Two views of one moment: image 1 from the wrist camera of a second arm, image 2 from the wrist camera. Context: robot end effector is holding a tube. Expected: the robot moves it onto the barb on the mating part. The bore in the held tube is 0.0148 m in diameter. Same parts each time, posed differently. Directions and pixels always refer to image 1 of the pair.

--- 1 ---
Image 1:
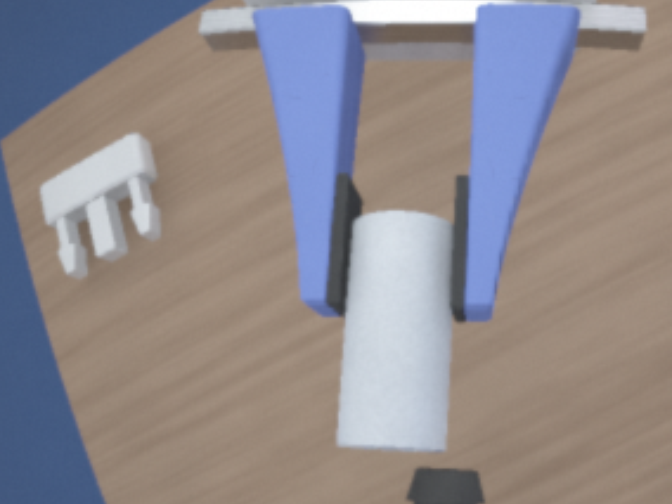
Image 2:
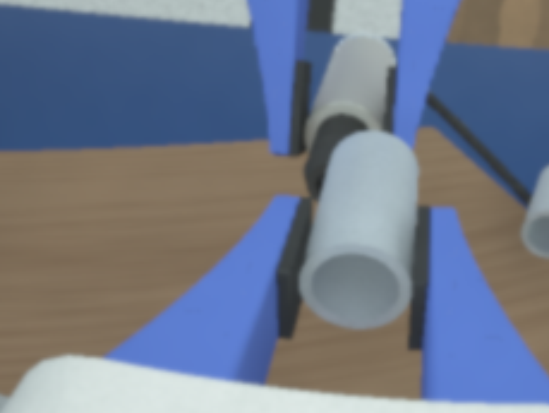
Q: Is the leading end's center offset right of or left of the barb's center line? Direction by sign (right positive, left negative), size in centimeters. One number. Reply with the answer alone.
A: -0.99

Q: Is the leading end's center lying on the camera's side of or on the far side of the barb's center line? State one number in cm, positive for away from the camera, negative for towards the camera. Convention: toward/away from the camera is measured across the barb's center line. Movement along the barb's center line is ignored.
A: -0.59

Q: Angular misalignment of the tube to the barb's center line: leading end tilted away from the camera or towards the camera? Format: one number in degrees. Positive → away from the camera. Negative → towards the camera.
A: -2
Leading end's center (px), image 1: (391, 449)
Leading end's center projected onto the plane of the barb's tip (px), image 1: (390, 468)

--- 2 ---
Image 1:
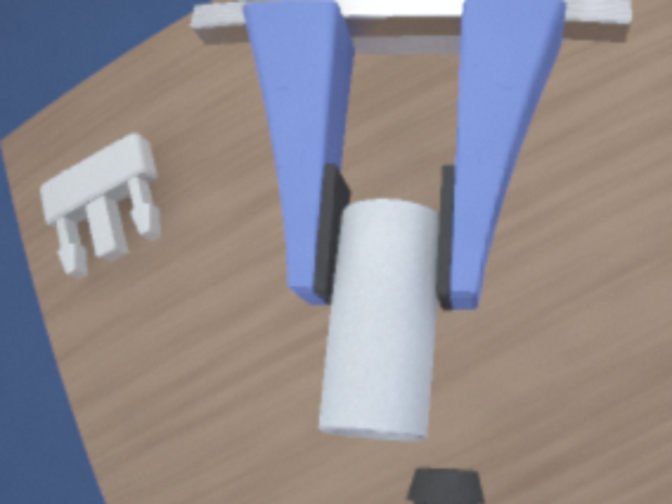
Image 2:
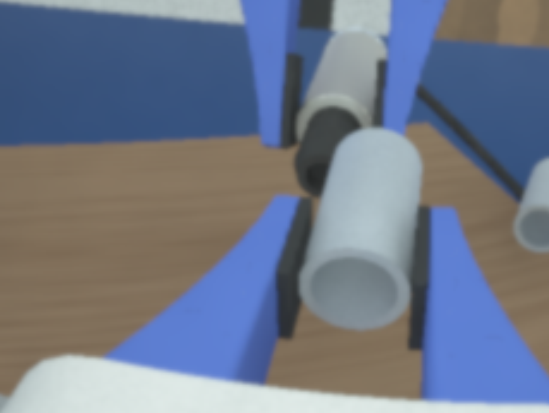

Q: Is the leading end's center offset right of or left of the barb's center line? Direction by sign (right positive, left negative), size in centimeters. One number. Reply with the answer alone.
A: -1.33

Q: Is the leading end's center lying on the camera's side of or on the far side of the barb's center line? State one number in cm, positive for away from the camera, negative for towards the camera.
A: -0.54

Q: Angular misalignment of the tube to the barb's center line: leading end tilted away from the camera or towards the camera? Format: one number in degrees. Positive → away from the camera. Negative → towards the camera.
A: -4
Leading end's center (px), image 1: (372, 435)
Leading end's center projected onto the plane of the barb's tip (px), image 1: (370, 467)
